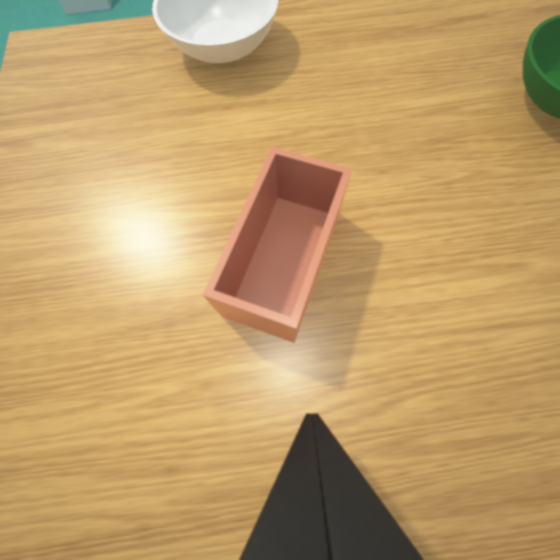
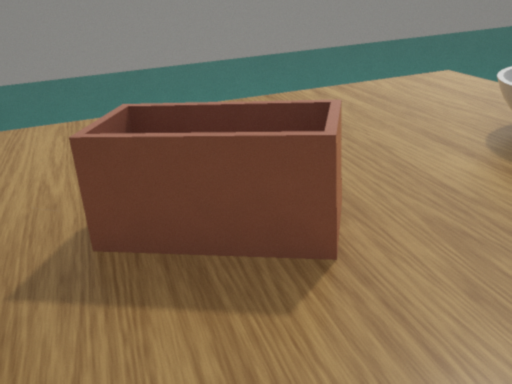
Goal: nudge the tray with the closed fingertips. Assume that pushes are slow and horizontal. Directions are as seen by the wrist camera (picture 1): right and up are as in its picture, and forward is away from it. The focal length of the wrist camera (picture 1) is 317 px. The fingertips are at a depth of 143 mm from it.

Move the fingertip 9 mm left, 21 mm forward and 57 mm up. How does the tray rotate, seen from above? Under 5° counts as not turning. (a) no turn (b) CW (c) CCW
a
